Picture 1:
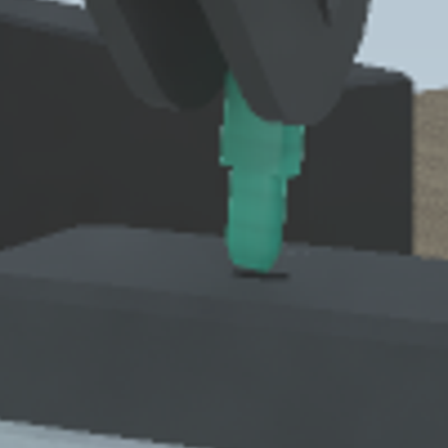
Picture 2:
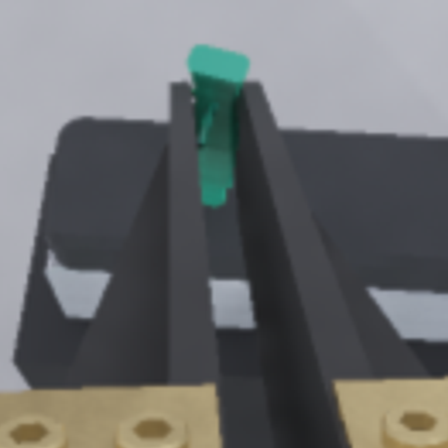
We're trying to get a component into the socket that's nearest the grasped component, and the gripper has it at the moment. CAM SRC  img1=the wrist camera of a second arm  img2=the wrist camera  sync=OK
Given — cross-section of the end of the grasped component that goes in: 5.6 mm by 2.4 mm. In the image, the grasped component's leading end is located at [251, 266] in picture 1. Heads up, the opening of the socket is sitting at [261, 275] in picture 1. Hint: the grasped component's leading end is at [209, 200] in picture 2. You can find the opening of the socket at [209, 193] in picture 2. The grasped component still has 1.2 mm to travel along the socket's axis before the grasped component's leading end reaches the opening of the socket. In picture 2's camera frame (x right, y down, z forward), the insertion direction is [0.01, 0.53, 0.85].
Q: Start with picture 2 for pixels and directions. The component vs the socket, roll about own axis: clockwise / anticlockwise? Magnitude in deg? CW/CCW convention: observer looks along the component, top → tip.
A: Hard to tell from this view: somewhere between 26.0° clockwise and 2.0° anticlockwise. A closer look or another angle would help.
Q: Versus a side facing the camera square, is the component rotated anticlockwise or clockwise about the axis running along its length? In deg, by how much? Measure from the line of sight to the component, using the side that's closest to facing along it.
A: Hard to tell from this view: probably between 29.0° clockwise and 2.0° clockwise. I'd look again from closer, or from another side.
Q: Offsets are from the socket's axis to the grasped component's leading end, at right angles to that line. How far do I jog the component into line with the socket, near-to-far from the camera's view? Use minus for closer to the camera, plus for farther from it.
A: +1.9 mm
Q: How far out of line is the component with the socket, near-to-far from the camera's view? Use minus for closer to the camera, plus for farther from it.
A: -1.9 mm
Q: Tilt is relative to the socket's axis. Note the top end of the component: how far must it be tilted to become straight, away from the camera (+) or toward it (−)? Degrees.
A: -3.2°
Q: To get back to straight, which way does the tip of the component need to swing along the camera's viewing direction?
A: Away from the camera
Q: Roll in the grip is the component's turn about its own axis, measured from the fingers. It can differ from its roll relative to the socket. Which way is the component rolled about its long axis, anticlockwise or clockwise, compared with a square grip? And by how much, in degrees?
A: Unclear from this view: somewhere between 26.0° clockwise and 2.0° anticlockwise. A closer look or another angle would help.
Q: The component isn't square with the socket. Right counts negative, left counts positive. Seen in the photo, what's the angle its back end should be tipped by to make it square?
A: 5.1°
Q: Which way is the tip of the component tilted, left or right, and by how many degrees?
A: Left, 5.1 degrees
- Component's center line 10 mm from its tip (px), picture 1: [260, 154]
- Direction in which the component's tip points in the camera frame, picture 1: [-0.08, 0.98, 0.17]
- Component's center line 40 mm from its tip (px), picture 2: [217, 73]
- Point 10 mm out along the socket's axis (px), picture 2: [206, 169]
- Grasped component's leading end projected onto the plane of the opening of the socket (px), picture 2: [209, 203]
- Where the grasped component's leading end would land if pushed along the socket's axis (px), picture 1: [252, 279]
